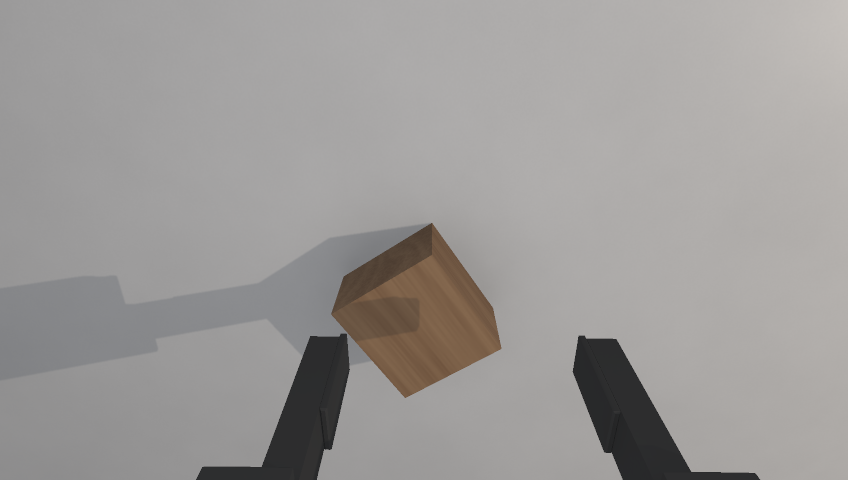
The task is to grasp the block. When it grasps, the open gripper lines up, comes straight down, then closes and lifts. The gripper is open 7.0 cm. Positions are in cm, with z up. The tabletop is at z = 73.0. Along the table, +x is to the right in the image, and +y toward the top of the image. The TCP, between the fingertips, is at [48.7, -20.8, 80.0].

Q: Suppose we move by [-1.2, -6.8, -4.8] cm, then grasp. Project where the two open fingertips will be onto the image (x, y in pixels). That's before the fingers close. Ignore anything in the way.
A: [347, 405] and [500, 406]

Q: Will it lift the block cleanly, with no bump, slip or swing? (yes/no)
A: no
